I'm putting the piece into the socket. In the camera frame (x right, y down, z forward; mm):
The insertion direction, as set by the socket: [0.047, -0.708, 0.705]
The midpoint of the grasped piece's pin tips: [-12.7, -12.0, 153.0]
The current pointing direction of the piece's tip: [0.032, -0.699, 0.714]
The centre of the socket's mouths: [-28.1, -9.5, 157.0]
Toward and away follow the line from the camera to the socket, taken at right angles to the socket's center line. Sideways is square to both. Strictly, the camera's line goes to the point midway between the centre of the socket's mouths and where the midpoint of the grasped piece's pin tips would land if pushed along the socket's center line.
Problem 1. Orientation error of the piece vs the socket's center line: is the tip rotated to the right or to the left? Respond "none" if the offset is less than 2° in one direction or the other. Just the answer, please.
none
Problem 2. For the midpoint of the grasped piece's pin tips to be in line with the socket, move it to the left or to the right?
left
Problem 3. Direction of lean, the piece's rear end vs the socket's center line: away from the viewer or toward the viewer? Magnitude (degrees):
toward, 1°
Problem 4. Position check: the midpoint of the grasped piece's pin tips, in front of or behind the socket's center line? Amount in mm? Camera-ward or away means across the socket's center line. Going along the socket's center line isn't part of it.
in front, 8 mm
